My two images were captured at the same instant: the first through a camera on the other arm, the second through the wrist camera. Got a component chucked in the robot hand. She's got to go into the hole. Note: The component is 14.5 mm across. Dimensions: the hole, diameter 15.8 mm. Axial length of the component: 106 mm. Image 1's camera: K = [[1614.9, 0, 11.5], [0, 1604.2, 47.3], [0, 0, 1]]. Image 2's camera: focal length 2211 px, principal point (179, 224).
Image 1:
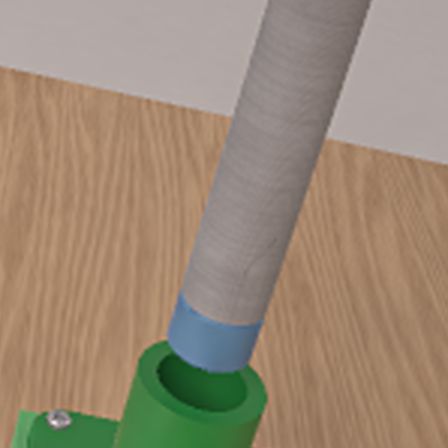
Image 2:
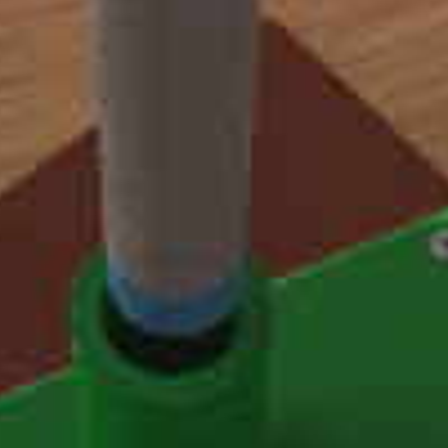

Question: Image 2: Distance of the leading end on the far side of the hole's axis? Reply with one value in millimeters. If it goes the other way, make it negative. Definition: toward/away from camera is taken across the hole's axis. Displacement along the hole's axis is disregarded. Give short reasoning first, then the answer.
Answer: Image 2: leading end at (175, 278), hole at (171, 309)
Image 1: leading end at (207, 348), hole at (202, 380)
Let g be the gap along the axis, d the offset away from image 2's camera, and s the offset to the right in image 2
s ≈ 0.5 mm
In image 2 it looks 3.4 mm out along the axis: 0.42 g + 0.91 d = 3.4
In image 1 it looks 5.3 mm out along the axis: 0.81 g + 0.12 d + 0.57 s = 5.3
Solving: g = 6.1 mm, d = 0.9 mm
Final answer: 0.9
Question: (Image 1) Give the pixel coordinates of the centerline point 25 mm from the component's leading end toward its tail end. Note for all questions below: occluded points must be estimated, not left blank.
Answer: (247, 225)
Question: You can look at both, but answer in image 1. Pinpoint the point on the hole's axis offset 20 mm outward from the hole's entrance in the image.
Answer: (233, 285)
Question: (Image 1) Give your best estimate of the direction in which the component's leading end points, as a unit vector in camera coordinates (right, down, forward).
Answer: [-0.20, 0.87, 0.44]
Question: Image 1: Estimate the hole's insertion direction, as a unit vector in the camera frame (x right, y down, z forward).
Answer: [-0.20, 0.87, 0.44]
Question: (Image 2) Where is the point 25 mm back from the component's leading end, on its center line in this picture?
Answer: (175, 167)
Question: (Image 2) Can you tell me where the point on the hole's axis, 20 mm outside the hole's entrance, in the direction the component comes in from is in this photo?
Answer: (170, 227)
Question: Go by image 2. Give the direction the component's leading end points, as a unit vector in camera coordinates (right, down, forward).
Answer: [0.00, 0.45, 0.89]
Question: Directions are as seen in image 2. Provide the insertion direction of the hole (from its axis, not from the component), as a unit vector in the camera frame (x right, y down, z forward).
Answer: [0.00, 0.45, 0.89]
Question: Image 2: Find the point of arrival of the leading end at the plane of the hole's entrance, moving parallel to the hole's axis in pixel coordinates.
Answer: (175, 302)
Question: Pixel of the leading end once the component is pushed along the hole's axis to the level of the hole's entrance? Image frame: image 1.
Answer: (198, 377)
